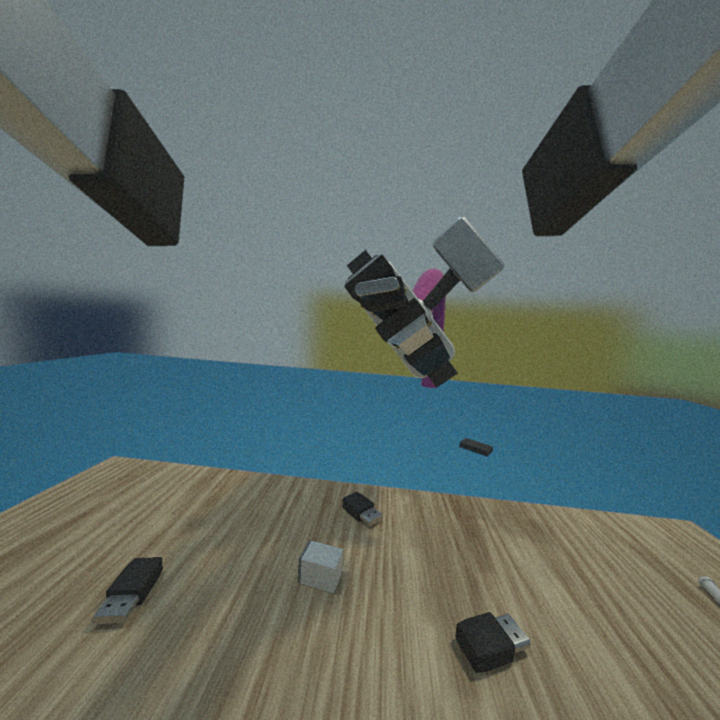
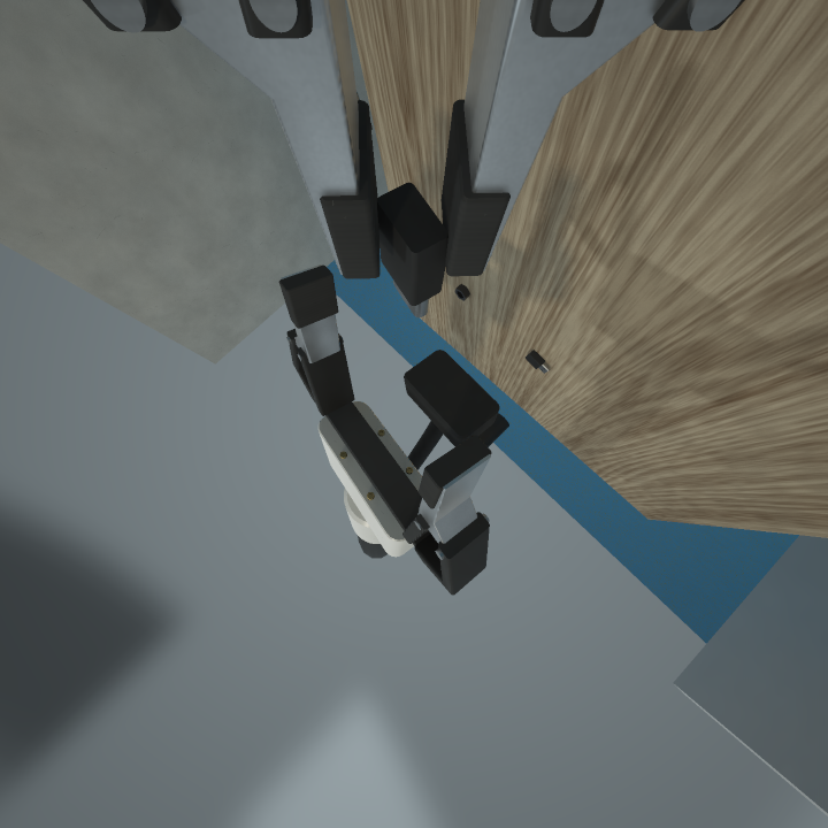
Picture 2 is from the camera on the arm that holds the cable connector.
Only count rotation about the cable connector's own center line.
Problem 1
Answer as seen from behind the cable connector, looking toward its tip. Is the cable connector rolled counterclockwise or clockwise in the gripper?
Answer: counterclockwise
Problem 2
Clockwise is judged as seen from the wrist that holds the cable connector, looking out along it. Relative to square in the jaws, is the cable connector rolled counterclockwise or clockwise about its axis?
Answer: counterclockwise
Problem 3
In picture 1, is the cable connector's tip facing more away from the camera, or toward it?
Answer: toward
